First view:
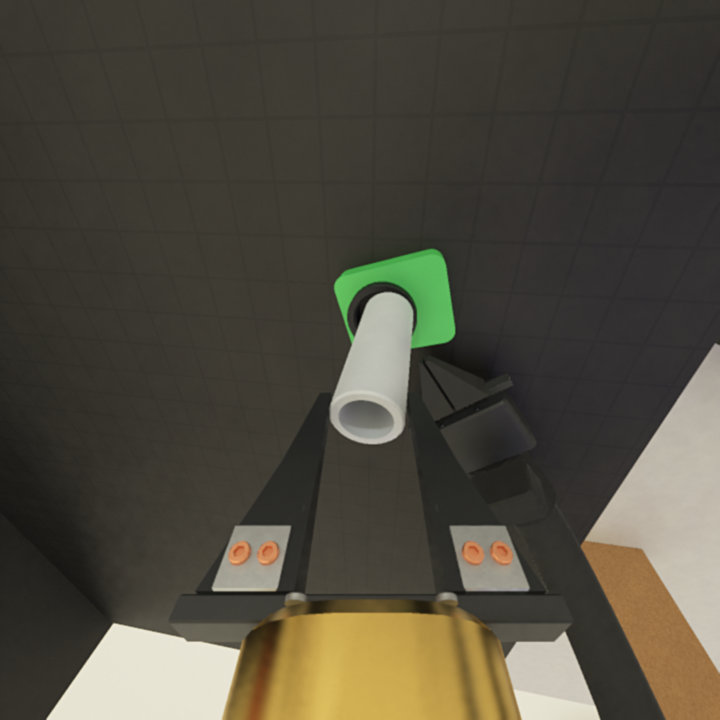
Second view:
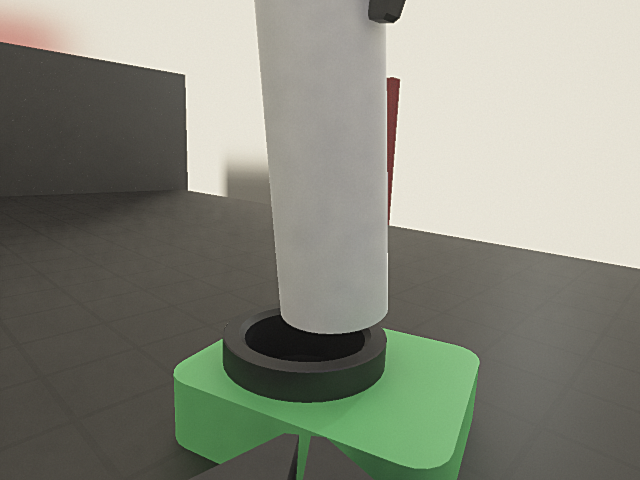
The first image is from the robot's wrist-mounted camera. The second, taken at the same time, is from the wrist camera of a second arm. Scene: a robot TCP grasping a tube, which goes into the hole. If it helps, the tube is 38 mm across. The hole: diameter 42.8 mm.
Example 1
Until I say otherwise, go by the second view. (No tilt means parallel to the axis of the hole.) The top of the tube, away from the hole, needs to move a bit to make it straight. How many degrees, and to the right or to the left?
5° to the right
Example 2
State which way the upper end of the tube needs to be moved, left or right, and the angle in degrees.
Right, 5 degrees
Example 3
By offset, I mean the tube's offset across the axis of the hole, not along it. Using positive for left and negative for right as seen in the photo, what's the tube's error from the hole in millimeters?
-10 mm
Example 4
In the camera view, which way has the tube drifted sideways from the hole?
To the right
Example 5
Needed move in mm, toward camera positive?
2 mm
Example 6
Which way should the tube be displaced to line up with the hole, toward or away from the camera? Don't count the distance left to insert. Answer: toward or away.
toward
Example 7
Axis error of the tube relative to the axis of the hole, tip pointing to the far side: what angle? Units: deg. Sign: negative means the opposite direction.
5
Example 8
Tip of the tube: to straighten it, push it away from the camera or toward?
Toward
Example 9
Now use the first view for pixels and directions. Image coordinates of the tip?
[388, 315]
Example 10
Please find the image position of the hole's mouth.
[381, 319]
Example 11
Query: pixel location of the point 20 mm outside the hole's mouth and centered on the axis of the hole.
[378, 329]
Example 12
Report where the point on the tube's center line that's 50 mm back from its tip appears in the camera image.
[380, 352]
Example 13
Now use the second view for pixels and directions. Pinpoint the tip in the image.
[334, 307]
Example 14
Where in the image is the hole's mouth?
[305, 330]
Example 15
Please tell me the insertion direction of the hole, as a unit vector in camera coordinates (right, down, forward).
[-0.04, 0.98, 0.21]
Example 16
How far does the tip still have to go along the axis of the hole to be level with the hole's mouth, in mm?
9 mm
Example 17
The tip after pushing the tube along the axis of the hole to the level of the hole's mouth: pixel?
[332, 329]
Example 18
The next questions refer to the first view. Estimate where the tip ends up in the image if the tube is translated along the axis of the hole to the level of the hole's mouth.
[389, 311]
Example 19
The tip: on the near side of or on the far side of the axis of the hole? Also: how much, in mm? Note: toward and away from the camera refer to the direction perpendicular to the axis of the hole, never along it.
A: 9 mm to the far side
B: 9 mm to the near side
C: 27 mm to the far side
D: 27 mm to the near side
B
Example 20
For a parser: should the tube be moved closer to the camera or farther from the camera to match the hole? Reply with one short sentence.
It should be moved farther from the camera.
